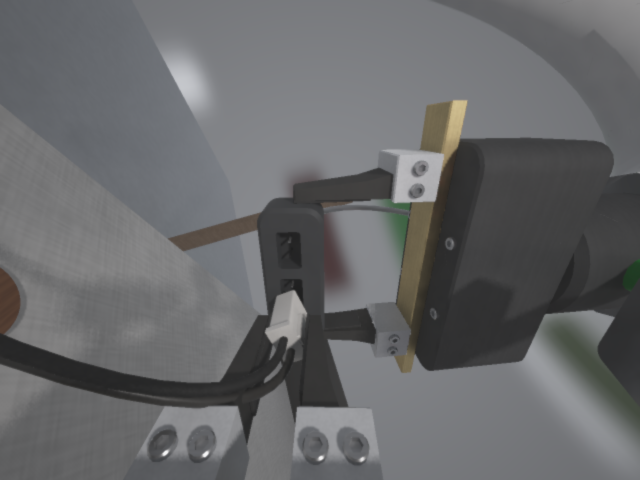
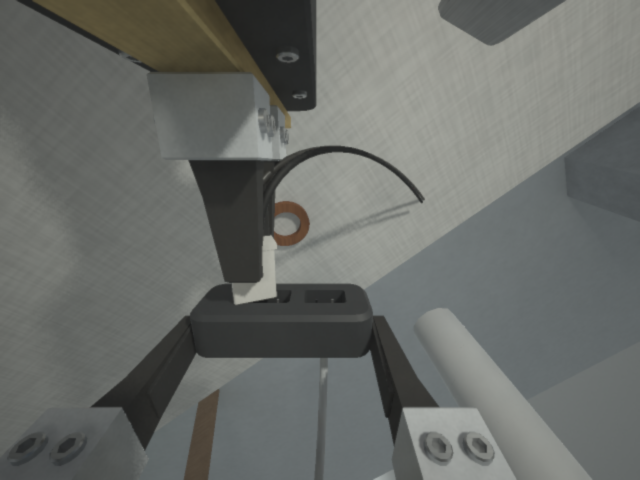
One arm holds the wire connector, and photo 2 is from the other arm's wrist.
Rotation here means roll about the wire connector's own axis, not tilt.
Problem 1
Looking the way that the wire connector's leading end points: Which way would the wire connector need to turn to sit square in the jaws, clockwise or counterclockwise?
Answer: clockwise
